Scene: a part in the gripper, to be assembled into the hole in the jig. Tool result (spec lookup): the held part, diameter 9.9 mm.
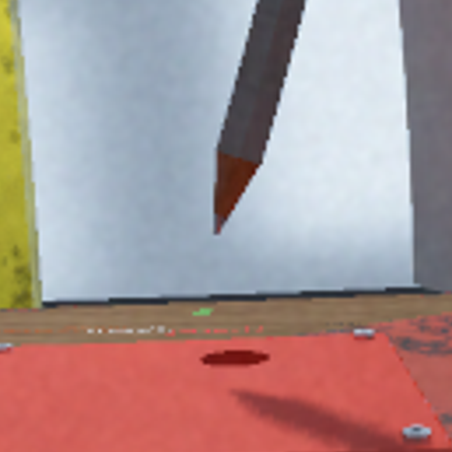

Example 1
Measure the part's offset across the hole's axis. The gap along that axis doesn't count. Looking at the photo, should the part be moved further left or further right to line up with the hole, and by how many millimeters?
Further right, 2.7 mm
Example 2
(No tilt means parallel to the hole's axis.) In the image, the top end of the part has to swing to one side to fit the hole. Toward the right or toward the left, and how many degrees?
Toward the left, 20.2°
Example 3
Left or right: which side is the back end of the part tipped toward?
Right
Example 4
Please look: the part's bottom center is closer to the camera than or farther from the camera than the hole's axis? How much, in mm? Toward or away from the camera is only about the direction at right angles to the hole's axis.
Can't tell exactly from this view: somewhere between 11.0 mm closer and 1.0 mm farther. A closer look or another angle would help.
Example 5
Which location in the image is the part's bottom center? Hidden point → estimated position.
(215, 234)
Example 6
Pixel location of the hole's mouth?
(234, 358)
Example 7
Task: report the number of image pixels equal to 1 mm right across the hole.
5.3
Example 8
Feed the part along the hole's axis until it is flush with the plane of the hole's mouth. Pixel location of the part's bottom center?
(220, 364)
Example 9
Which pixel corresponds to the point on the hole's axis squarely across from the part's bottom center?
(229, 230)
